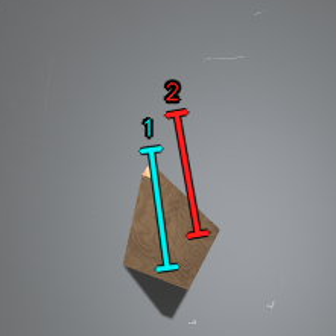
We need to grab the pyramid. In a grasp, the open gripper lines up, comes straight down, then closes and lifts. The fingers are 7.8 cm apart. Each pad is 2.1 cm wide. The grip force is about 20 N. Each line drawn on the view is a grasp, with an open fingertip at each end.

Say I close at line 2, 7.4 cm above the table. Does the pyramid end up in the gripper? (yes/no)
no
